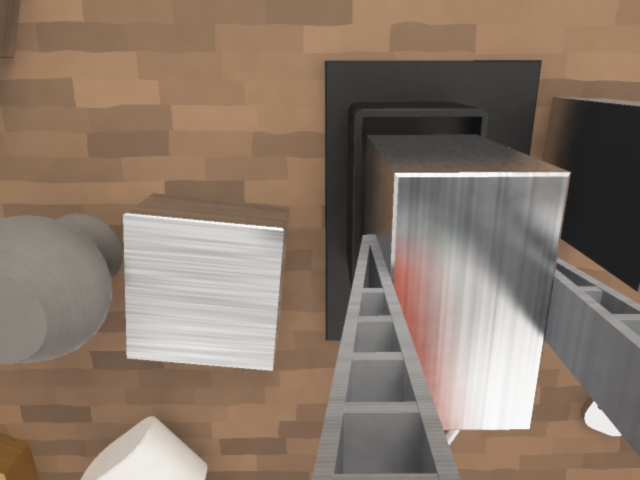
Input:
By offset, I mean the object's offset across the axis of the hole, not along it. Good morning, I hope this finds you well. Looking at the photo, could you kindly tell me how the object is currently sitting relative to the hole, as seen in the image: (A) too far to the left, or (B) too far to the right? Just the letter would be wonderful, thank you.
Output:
A
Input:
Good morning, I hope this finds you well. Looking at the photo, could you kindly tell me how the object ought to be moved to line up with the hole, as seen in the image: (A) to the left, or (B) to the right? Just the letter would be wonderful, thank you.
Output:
B
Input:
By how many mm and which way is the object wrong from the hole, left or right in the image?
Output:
2.0 mm left
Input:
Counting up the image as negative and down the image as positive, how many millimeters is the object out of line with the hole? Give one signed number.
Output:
+1.0 mm
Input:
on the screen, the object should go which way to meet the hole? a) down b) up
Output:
b
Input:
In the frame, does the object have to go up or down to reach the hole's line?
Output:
It has to go up in the frame.
